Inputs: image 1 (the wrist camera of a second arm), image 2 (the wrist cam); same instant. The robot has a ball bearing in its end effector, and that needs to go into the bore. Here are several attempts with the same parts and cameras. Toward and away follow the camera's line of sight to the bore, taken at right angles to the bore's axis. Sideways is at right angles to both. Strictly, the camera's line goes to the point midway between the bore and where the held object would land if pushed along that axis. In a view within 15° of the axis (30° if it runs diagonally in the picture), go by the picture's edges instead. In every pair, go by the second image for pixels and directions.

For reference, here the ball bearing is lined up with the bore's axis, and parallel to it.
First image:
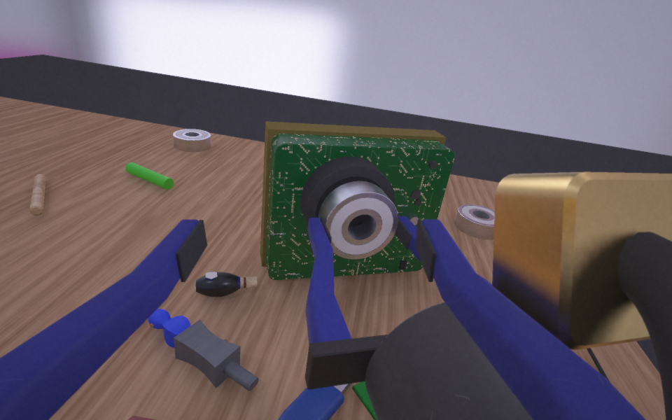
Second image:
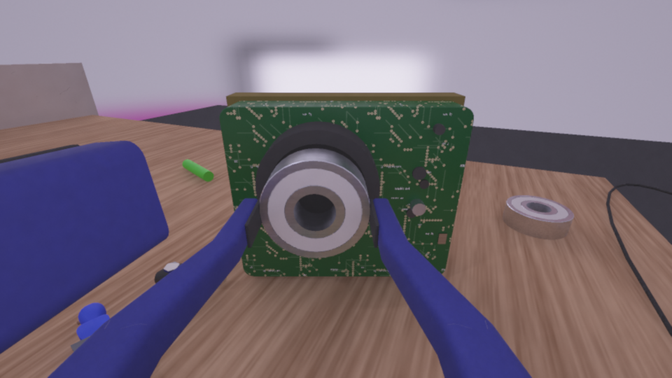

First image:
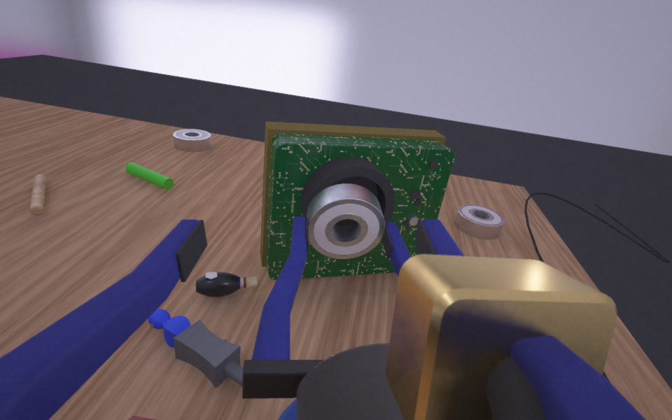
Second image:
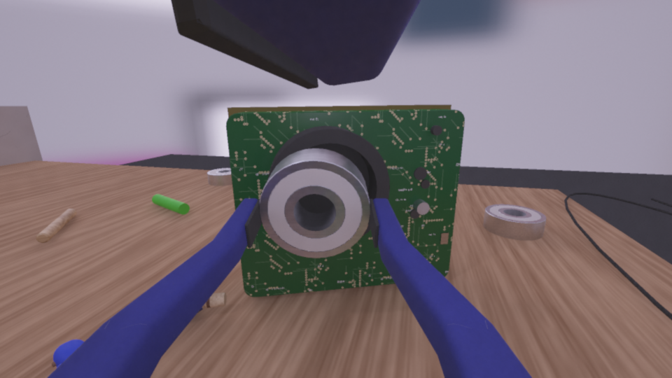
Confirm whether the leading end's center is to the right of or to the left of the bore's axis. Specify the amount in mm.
Left, 6 mm

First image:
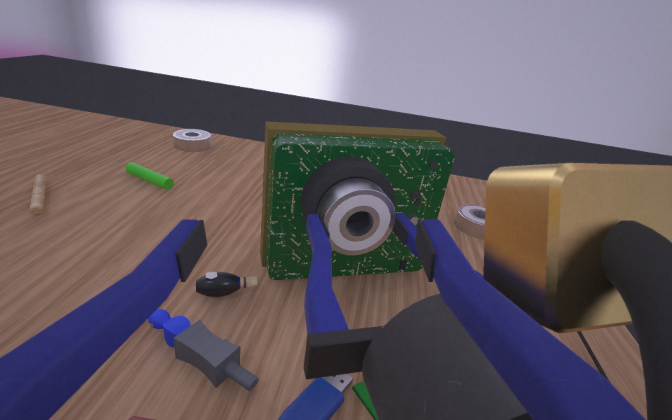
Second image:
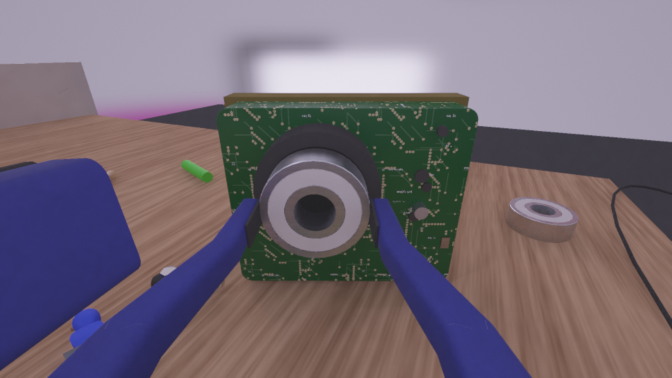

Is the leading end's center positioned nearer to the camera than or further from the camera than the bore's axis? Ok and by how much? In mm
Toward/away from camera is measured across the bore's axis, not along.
0 mm

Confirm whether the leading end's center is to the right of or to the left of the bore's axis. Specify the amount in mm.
0 mm

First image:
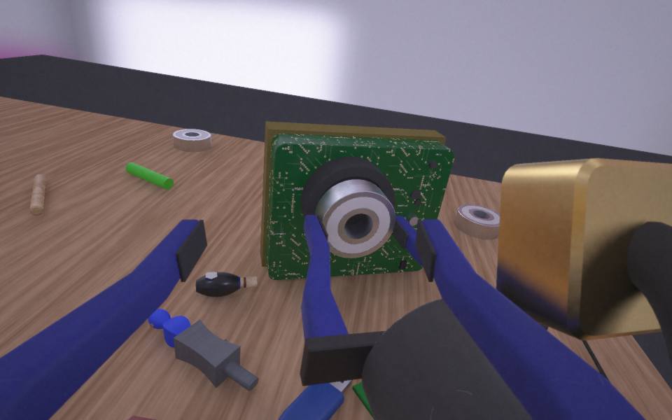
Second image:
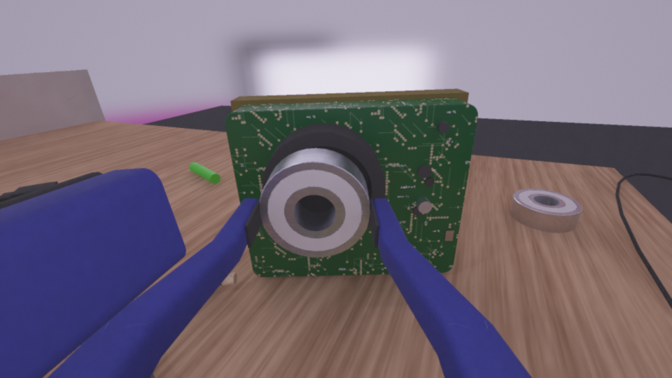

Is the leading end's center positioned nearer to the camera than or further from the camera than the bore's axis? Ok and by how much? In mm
Nearer, 1 mm

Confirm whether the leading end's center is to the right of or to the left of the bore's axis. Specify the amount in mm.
Left, 3 mm

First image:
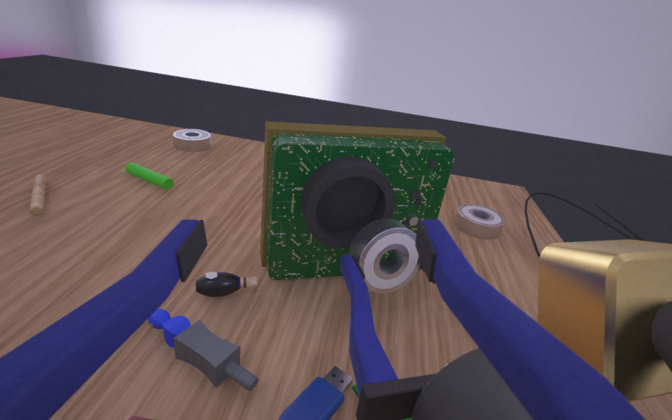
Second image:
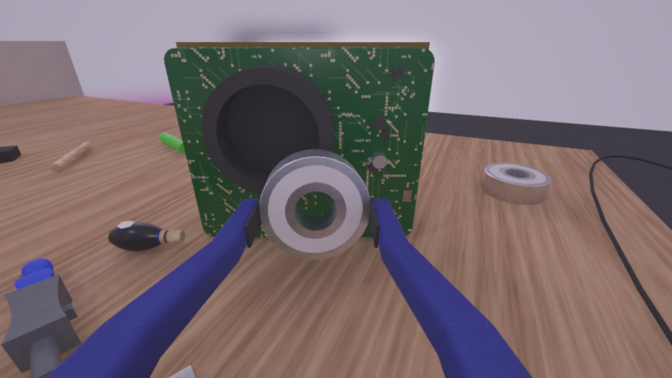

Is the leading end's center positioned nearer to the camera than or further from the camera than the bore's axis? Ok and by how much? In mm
Further, 16 mm

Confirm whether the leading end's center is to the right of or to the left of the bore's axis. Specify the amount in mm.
Right, 28 mm
